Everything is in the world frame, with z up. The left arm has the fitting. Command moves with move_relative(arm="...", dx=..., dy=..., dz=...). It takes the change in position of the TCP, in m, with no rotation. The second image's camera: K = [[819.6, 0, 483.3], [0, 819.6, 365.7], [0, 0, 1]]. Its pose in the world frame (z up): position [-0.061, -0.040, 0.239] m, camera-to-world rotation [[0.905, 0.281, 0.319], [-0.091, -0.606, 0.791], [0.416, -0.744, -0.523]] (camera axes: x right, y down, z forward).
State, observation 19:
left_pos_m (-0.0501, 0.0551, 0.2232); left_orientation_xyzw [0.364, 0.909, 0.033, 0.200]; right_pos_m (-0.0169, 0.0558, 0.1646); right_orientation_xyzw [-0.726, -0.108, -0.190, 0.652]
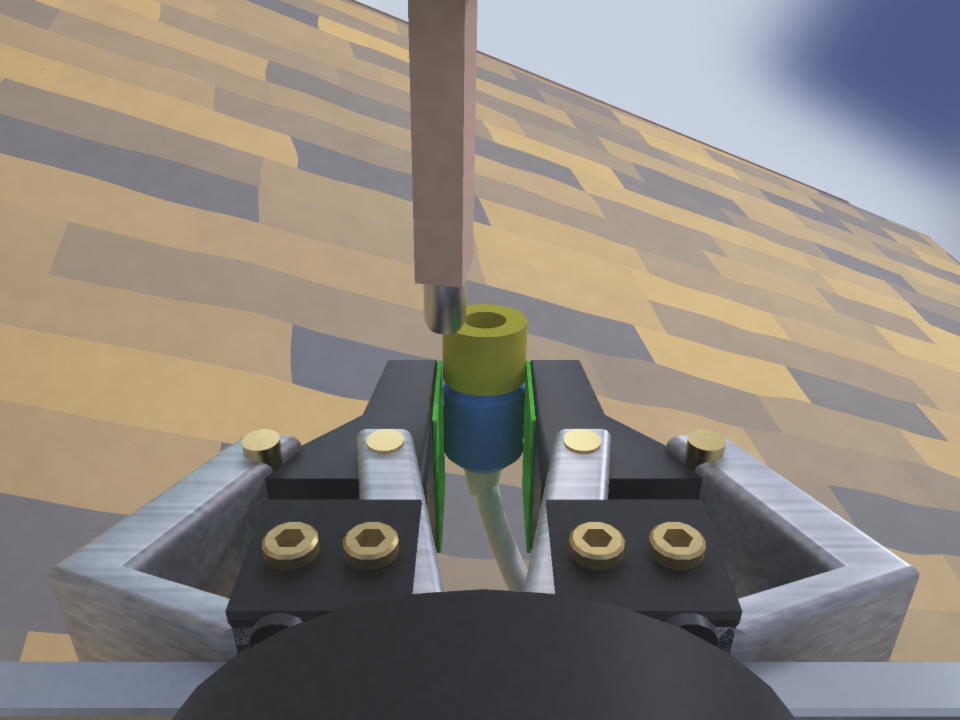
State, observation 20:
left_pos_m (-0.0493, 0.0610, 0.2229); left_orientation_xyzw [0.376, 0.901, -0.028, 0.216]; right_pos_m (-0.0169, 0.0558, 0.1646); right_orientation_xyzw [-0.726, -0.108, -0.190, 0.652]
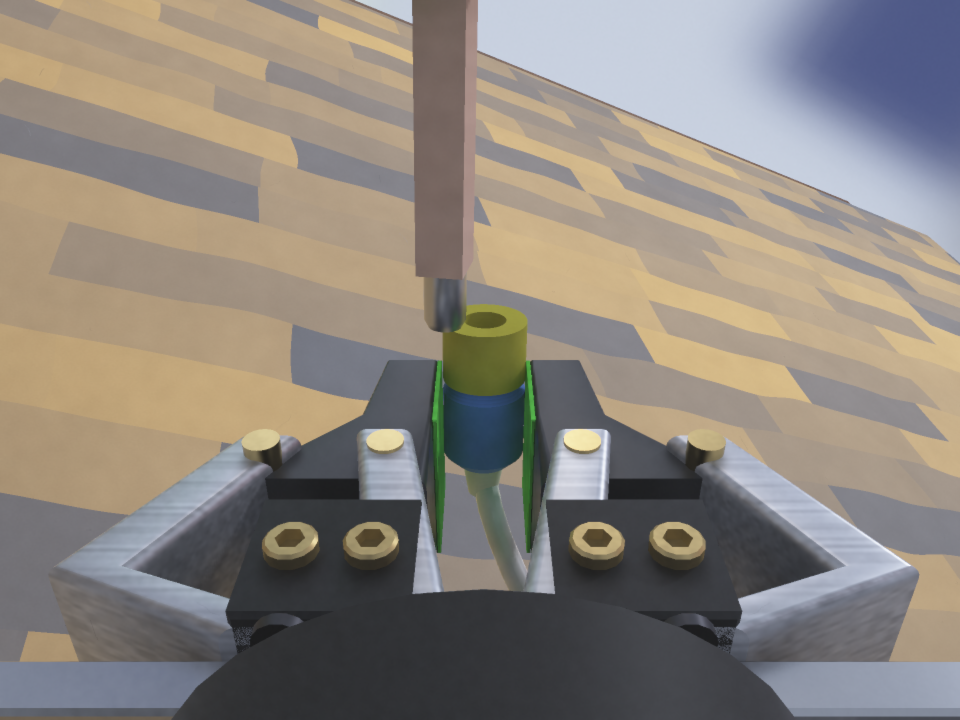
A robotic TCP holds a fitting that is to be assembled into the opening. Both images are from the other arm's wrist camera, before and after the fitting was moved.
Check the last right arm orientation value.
[-0.726, -0.108, -0.190, 0.652]
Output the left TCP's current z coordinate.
0.2229
